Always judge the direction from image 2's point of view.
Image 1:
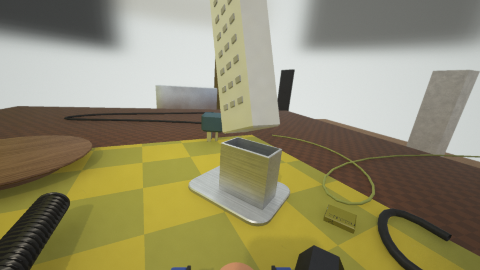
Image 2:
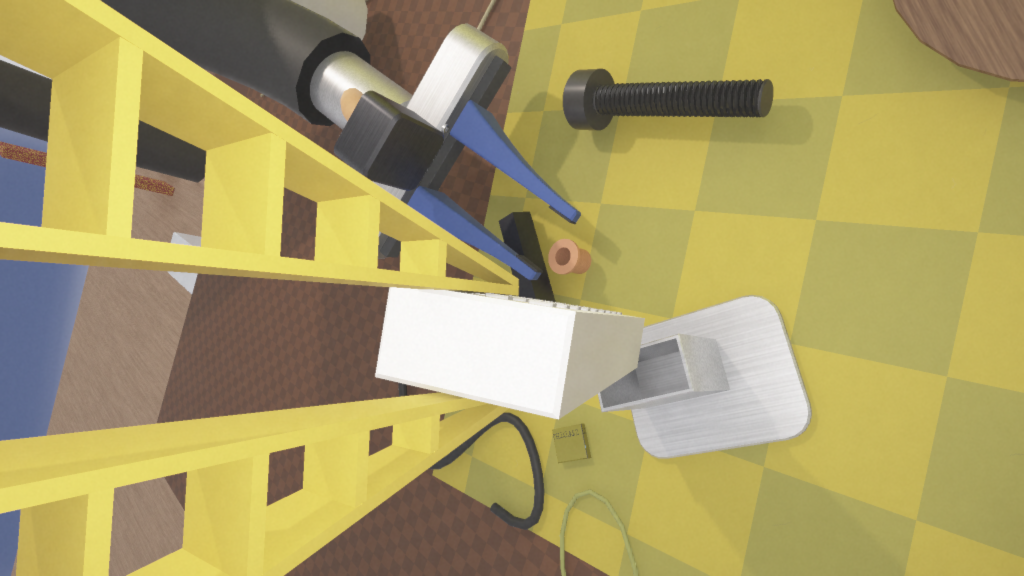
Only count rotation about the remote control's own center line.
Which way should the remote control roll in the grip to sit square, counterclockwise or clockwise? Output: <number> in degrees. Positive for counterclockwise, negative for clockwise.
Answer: 7
